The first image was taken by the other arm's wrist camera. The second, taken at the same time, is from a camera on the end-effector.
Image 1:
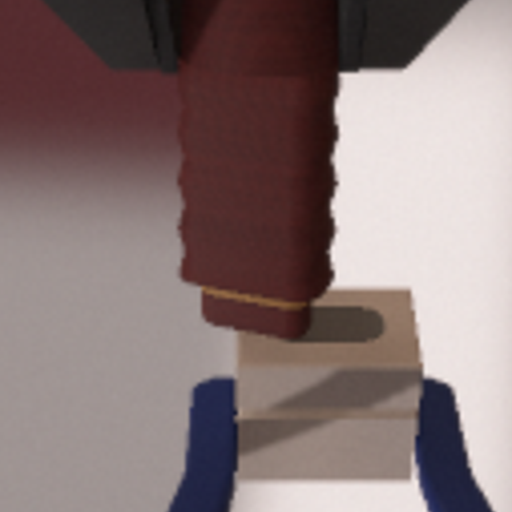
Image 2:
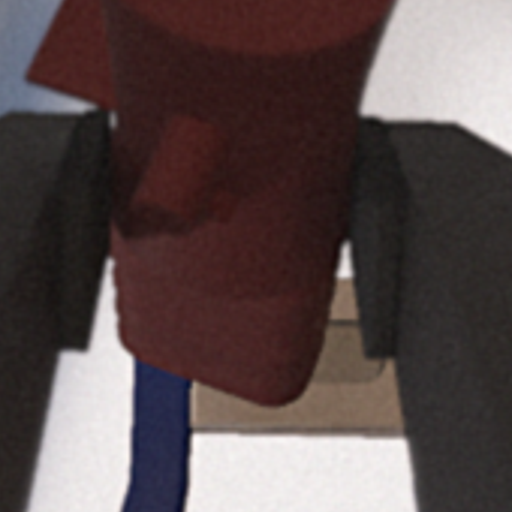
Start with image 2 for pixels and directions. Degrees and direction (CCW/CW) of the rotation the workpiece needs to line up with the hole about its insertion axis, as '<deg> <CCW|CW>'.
19.7 CCW
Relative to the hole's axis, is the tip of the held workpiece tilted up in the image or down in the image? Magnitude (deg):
14.8 degrees down
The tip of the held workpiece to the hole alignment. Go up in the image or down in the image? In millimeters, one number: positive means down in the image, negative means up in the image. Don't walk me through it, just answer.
-0.6
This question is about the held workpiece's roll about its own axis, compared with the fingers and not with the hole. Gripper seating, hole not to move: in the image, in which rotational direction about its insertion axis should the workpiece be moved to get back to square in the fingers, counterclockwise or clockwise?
Counterclockwise
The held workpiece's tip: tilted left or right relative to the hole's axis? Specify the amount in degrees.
1.1 degrees left
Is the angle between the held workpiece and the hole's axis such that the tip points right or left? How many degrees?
1.1 degrees left
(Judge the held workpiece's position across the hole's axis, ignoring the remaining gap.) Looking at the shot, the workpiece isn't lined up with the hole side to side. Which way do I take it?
Right
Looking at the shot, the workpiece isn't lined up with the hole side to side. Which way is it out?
Left
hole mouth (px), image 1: (326, 324)
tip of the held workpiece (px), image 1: (256, 321)
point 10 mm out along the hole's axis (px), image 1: (329, 265)
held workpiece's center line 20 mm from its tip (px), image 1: (257, 177)
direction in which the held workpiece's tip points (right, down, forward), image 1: [-0.01, 0.95, 0.32]
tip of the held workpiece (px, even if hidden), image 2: (218, 355)
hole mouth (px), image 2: (311, 350)
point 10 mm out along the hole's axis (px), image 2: (318, 340)
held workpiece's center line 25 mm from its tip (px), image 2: (225, 253)
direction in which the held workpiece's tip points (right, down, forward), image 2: [-0.02, 0.43, 0.90]
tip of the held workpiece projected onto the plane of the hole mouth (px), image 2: (218, 357)
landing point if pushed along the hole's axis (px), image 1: (256, 328)
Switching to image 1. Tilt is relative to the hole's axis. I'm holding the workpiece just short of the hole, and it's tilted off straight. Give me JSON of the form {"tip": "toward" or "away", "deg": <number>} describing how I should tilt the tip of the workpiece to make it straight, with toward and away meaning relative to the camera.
{"tip": "away", "deg": 14.9}
